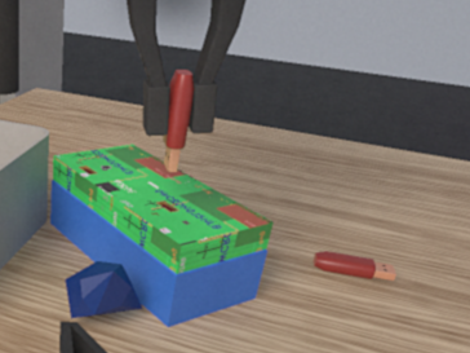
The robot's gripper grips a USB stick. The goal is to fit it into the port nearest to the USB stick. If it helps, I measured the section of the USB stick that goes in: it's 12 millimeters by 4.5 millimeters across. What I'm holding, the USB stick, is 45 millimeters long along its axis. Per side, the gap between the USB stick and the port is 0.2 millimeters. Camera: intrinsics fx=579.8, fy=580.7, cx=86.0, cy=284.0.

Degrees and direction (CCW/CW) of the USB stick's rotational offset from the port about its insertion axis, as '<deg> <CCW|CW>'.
27 CW
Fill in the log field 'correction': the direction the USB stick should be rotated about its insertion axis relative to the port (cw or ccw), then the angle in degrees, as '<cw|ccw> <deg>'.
ccw 27
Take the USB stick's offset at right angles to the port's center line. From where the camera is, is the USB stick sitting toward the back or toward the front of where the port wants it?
front
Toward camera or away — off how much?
7.3 mm toward the camera.
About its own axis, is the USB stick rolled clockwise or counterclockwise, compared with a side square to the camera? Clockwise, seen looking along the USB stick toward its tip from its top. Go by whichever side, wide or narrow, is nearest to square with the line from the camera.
counterclockwise
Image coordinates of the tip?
(170, 167)
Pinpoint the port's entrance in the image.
(167, 206)
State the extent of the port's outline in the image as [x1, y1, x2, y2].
[156, 201, 178, 212]
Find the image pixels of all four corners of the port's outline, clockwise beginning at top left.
(156, 202), (164, 201), (178, 210), (170, 212)
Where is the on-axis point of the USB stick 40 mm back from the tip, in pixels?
(182, 84)
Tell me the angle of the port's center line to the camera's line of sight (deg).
66 degrees
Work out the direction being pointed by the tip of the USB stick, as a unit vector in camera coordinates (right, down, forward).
[-0.06, 0.84, 0.54]
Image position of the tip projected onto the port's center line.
(173, 162)
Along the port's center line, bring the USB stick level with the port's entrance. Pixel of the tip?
(163, 211)
